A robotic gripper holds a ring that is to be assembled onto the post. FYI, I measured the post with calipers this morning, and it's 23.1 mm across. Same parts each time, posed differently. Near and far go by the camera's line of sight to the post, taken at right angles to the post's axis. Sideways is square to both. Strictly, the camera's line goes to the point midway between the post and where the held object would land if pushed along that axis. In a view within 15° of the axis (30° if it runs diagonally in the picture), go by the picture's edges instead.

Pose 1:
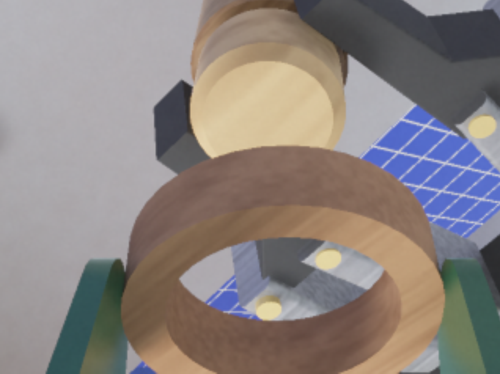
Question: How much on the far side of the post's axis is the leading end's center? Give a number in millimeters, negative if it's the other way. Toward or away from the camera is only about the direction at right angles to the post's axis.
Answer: -1.1
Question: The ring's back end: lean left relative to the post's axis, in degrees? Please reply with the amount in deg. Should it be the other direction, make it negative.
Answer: -2.3
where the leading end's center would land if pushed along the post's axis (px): (281, 113)
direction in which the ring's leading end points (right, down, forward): [-0.04, -0.57, 0.82]

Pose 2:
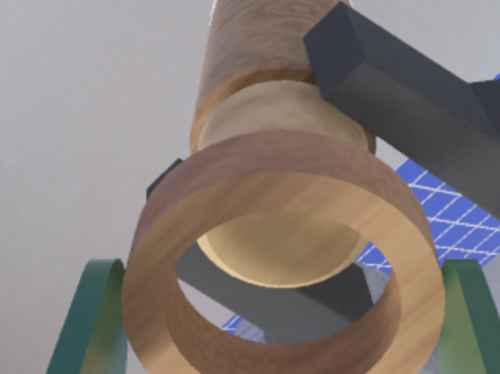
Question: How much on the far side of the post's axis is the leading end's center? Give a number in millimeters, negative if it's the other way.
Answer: 0.0
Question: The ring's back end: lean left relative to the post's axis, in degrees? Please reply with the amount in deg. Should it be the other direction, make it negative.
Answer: 0.0
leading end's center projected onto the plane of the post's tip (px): (283, 221)
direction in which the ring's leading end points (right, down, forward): [0.00, -0.37, 0.93]

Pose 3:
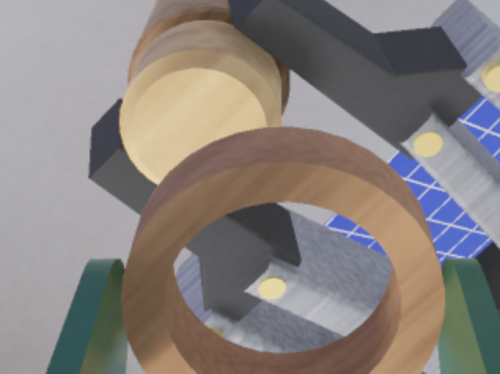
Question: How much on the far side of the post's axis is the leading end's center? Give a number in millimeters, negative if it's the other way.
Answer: +2.2
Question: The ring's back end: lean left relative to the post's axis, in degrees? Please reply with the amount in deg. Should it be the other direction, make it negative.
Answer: 0.0
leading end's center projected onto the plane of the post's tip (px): (283, 153)
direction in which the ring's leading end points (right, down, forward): [0.00, -0.30, 0.95]

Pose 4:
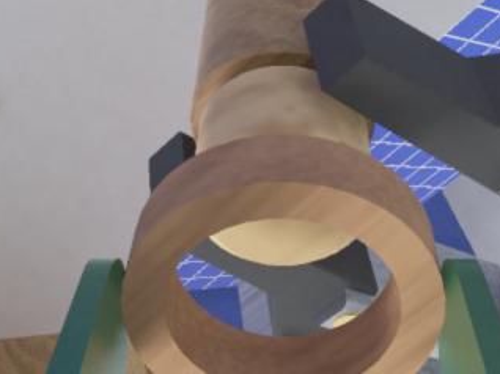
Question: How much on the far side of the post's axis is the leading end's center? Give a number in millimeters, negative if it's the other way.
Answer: -1.9
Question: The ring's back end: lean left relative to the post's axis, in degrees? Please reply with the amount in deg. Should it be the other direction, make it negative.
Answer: +0.8
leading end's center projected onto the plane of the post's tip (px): (283, 198)
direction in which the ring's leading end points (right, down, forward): [0.01, -0.44, 0.90]

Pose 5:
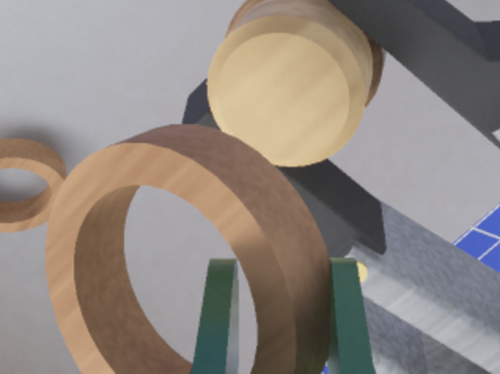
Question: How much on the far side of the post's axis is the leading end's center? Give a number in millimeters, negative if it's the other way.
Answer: +9.9
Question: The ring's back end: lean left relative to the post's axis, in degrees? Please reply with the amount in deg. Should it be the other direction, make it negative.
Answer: +22.1
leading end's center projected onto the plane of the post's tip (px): (261, 157)
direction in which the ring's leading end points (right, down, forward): [0.53, -0.13, 0.83]

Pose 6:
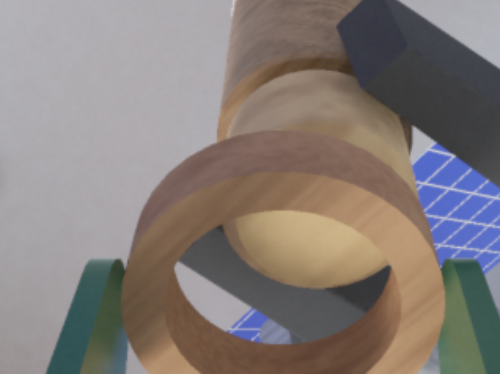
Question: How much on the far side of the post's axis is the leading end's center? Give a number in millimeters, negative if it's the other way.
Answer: +3.8
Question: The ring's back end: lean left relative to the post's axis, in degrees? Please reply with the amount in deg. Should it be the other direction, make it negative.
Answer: 0.0
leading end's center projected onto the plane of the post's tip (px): (283, 246)
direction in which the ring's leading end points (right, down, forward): [0.00, -0.37, 0.93]

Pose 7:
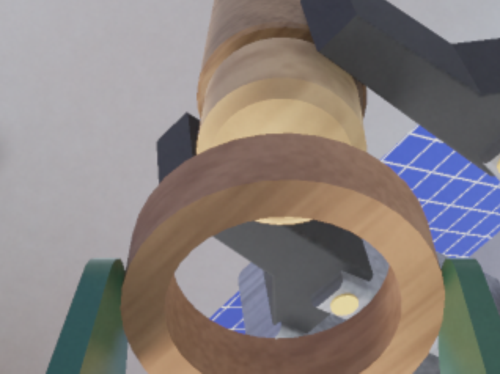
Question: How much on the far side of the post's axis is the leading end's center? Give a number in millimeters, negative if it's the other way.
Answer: 0.0
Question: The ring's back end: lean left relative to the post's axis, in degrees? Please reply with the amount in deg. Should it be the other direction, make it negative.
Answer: -1.6
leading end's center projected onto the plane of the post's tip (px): (281, 161)
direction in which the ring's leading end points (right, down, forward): [-0.03, -0.43, 0.90]
